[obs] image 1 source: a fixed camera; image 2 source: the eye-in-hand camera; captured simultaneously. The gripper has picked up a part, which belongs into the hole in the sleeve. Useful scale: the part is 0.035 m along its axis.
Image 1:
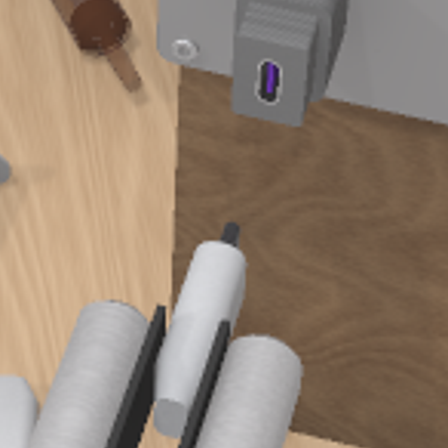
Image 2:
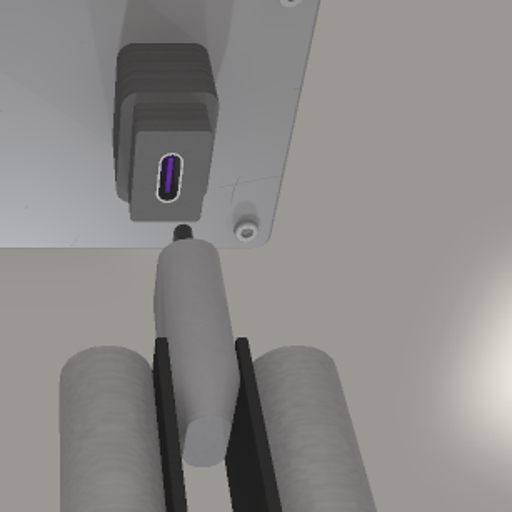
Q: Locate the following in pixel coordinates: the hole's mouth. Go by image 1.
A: (269, 82)

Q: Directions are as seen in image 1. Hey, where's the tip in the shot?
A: (232, 238)

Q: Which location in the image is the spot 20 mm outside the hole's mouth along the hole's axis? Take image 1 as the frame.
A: (237, 170)

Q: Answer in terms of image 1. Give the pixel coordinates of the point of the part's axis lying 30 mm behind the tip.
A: (180, 389)

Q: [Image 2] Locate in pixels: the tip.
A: (180, 246)

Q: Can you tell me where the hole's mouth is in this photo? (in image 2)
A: (169, 178)

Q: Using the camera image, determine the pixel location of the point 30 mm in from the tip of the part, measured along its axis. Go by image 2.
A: (201, 407)

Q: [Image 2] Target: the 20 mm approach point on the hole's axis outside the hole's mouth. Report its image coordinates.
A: (180, 257)

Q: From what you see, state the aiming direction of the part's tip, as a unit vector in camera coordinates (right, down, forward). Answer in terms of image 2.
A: [0.00, -0.74, 0.67]

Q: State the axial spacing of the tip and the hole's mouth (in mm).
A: 27 mm

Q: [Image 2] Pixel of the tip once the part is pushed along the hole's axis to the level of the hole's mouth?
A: (165, 137)

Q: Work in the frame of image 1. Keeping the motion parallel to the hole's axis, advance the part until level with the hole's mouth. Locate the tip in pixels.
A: (274, 117)

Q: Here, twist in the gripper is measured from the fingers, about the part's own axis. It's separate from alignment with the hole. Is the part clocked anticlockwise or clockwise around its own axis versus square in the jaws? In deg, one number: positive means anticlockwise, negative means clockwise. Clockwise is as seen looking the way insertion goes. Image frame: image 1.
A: 0

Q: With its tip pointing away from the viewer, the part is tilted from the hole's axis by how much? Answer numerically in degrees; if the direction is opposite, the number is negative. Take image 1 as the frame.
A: 0

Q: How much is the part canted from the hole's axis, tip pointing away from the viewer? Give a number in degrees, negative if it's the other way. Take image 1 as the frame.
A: 0

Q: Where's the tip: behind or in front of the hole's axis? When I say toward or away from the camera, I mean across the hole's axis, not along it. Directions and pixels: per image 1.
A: behind

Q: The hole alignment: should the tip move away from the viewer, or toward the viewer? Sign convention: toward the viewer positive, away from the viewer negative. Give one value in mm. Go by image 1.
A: 7
